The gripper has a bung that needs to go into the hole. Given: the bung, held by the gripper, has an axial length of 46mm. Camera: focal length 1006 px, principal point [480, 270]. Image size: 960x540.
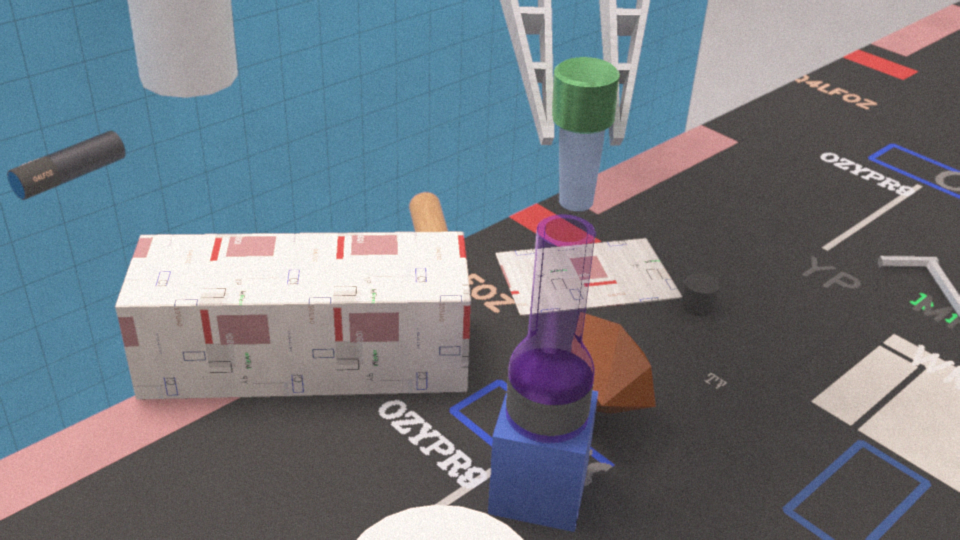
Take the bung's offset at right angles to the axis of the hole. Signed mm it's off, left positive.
-2.3 mm

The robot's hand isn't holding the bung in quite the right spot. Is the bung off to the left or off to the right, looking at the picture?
It's off to the right.

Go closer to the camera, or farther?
Farther.

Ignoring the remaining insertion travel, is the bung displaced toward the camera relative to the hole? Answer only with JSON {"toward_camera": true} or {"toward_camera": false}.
{"toward_camera": true}
